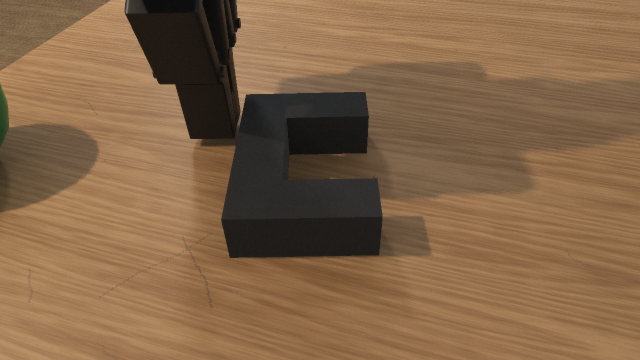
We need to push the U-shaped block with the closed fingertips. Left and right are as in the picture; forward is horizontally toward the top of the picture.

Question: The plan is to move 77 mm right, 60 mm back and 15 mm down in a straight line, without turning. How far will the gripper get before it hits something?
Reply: About 9 mm
